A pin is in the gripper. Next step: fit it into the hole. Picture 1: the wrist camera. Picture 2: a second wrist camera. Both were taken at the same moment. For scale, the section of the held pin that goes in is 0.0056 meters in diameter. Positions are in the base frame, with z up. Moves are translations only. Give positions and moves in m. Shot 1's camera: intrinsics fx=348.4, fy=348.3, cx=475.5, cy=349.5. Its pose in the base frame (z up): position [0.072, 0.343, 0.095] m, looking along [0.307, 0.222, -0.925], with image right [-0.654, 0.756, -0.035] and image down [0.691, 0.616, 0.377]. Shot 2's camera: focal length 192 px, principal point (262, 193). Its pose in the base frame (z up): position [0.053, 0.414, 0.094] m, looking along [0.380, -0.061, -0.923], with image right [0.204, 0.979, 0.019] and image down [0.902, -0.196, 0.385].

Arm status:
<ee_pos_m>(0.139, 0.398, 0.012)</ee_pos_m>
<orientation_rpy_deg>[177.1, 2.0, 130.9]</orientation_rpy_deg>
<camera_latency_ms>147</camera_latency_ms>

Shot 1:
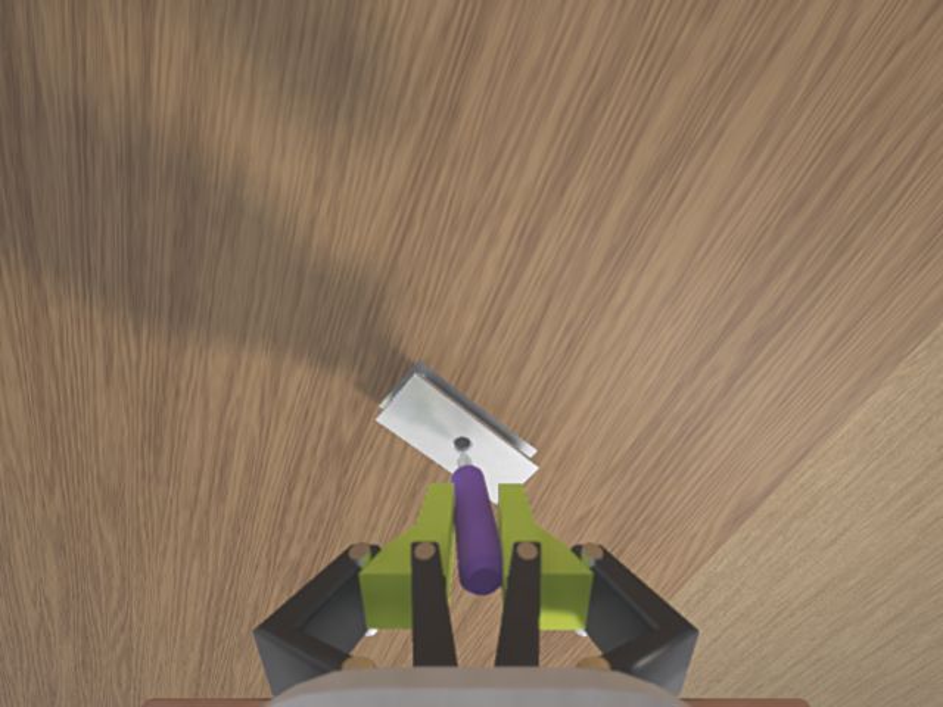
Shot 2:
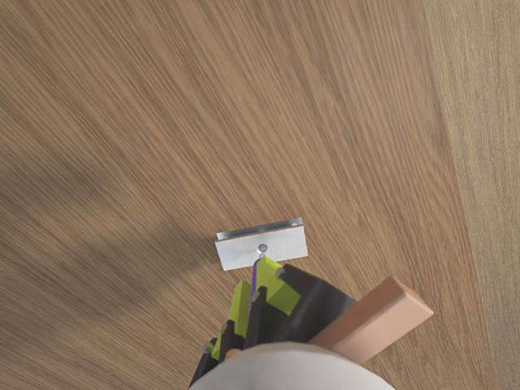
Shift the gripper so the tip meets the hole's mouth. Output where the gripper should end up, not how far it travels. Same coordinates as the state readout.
(0.140, 0.398, 0.008)
